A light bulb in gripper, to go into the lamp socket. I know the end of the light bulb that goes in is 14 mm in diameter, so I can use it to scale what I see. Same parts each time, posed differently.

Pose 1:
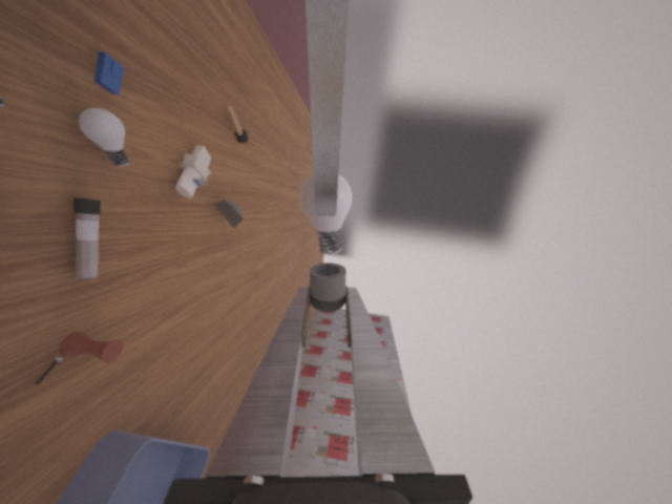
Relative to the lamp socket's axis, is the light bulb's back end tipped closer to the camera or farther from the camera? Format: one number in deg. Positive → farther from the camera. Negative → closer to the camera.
-1
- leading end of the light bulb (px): (330,250)
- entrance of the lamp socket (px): (327,270)
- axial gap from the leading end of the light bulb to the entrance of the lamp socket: 12.0 mm

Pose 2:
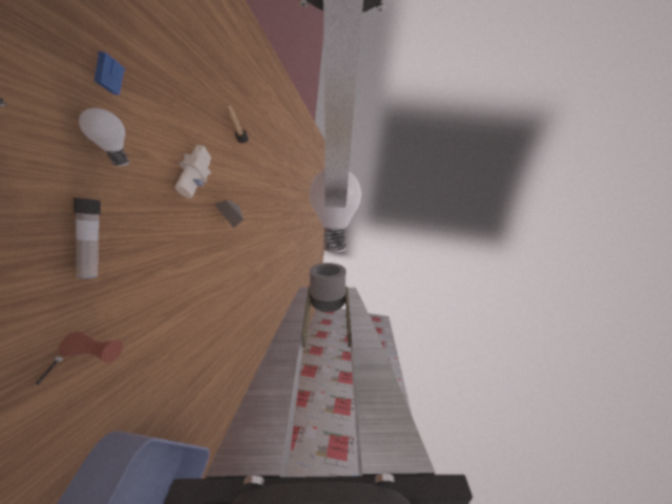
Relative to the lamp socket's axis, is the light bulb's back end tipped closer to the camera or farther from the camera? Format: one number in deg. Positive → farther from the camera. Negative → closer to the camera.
4
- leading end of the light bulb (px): (334,249)
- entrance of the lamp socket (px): (327,270)
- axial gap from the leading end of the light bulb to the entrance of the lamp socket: 13.6 mm

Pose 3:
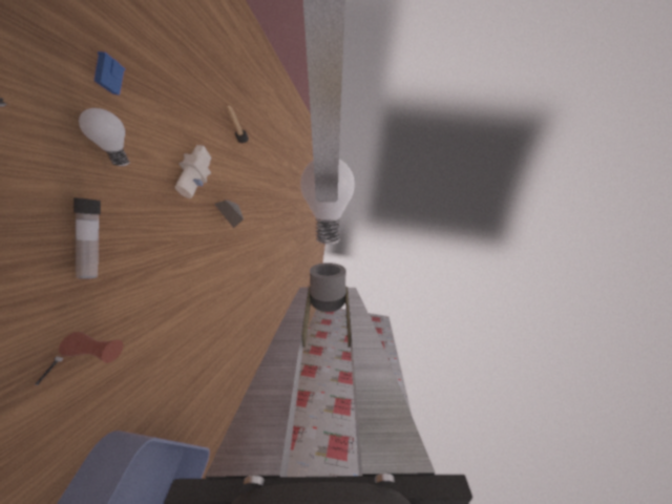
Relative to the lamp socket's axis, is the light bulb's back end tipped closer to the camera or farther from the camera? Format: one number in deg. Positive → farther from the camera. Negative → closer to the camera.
0
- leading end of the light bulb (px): (327,240)
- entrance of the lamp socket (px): (327,270)
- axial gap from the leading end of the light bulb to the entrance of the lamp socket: 18.9 mm

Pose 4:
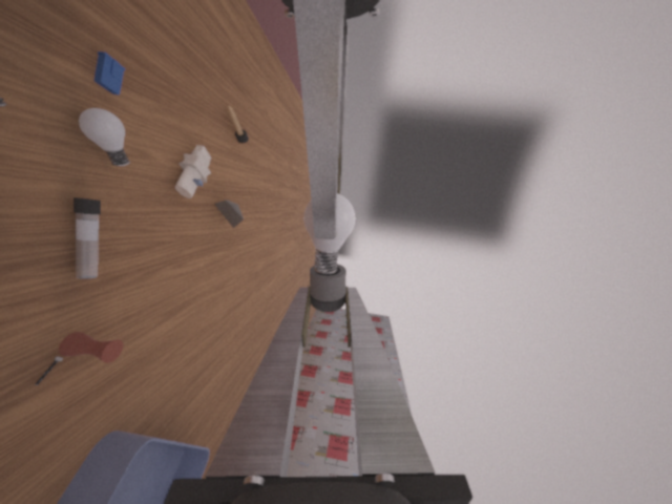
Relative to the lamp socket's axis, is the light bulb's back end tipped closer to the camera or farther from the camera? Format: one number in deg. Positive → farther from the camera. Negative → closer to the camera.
1
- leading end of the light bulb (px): (325,269)
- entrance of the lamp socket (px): (327,270)
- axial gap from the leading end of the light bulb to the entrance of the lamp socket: 1.1 mm

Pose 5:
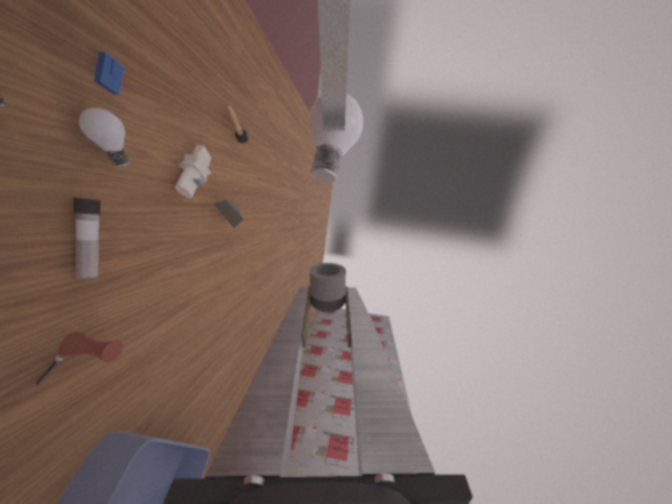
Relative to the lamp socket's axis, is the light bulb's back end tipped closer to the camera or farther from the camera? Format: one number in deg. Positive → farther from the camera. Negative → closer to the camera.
32
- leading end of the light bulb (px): (323,176)
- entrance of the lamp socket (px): (327,270)
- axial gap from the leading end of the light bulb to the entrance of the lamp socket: 54.5 mm
